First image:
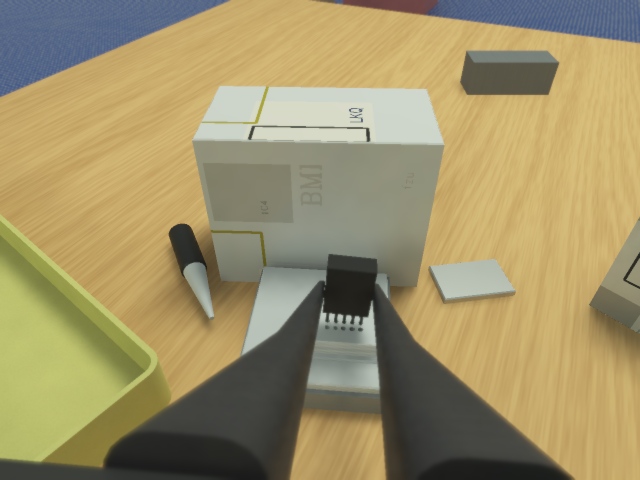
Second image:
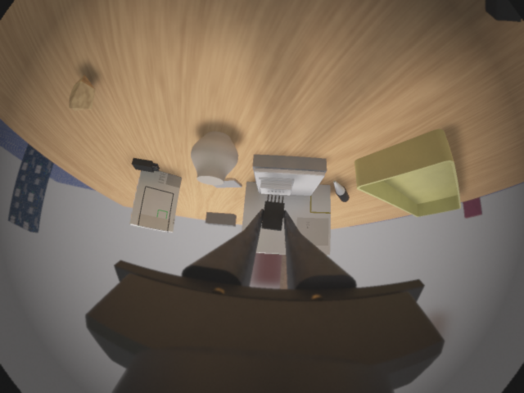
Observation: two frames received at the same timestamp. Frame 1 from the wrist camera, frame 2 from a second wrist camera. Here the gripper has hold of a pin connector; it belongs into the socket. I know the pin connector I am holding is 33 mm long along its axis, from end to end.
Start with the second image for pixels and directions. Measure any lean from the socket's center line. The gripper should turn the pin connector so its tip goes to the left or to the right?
So the tip goes to the left.
